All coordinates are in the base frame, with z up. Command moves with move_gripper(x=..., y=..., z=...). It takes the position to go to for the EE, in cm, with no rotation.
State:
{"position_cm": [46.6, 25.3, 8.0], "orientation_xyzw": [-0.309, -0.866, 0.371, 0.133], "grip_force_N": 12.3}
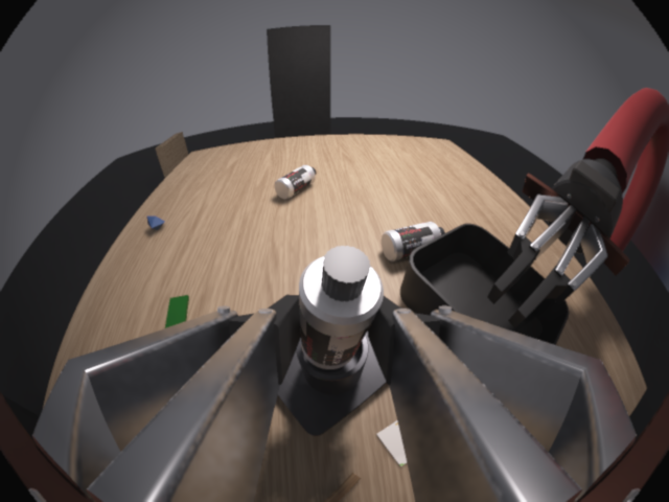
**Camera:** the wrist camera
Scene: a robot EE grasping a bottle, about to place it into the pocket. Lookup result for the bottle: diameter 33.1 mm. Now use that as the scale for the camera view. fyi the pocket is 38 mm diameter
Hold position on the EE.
move_gripper(x=46.6, y=25.3, z=8.0)
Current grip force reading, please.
12.3 N
